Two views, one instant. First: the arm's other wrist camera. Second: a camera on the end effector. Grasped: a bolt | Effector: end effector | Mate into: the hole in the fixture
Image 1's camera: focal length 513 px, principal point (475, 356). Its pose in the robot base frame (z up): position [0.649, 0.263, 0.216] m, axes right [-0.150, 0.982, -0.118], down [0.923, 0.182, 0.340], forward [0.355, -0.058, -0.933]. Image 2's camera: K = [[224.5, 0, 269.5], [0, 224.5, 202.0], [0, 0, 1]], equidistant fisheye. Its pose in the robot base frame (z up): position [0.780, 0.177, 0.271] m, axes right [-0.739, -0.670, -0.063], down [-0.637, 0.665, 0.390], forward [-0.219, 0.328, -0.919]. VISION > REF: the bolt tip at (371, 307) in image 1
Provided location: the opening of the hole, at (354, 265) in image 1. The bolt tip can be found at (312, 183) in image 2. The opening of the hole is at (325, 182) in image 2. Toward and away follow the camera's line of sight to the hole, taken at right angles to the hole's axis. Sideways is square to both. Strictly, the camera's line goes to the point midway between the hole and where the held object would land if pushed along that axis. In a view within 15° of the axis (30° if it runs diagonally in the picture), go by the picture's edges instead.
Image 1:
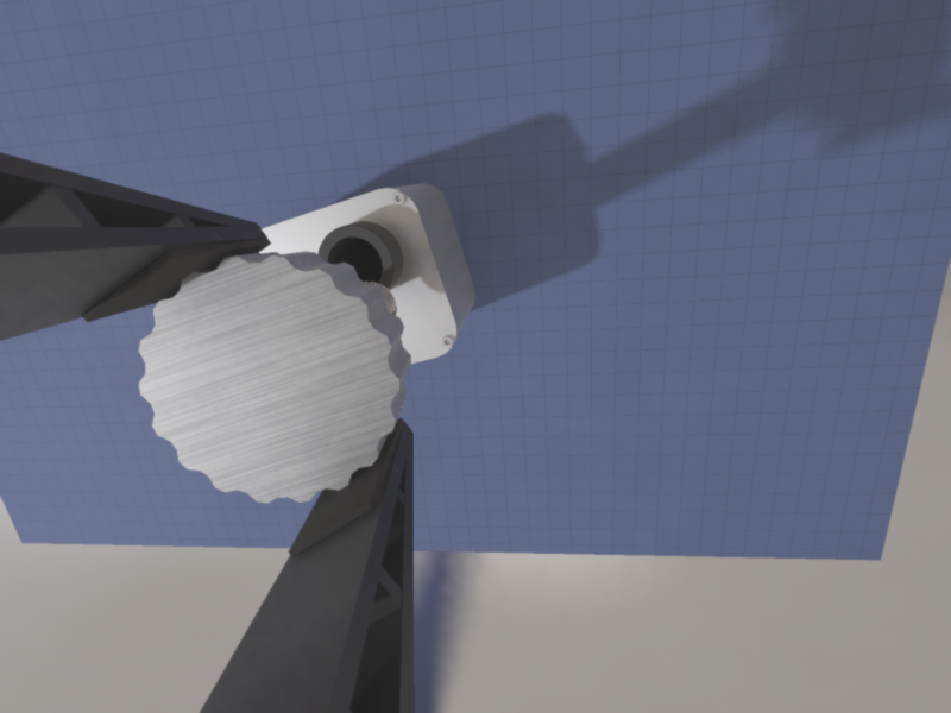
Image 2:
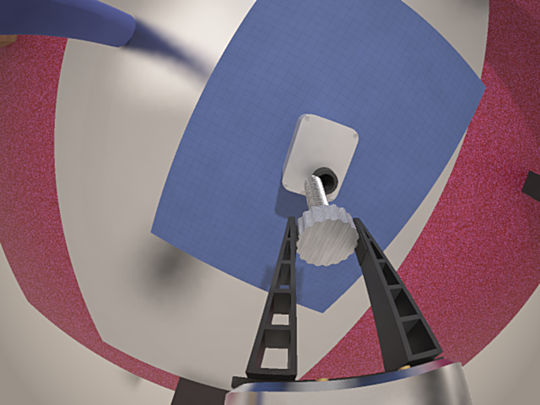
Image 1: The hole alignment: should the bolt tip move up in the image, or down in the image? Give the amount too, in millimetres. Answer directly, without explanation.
up, 14 mm
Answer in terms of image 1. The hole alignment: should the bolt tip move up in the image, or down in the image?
up
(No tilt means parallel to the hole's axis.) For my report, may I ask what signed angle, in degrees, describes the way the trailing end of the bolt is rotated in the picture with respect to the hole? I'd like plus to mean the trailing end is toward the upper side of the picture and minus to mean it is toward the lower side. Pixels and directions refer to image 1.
+6°
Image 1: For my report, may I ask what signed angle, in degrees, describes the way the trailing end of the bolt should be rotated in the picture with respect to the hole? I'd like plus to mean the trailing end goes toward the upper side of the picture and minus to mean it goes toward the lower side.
-6°
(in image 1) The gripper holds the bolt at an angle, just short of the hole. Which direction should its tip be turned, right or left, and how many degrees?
Right, 7 degrees
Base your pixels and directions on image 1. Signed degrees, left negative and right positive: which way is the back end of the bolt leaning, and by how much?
+7°
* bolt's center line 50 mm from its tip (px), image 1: (336, 335)
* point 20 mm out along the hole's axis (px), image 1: (335, 275)
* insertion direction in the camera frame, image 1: [0.12, -0.34, 0.93]
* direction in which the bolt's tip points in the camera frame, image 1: [0.00, -0.24, 0.97]
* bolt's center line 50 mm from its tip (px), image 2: (319, 208)
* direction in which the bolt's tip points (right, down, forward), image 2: [0.04, -0.53, 0.85]
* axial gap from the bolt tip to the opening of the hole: 8 mm
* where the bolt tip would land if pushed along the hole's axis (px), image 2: (311, 181)
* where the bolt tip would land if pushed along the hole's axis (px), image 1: (377, 302)
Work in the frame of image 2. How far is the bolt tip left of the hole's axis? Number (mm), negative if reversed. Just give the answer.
14
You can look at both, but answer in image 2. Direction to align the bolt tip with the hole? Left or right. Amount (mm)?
right, 14 mm
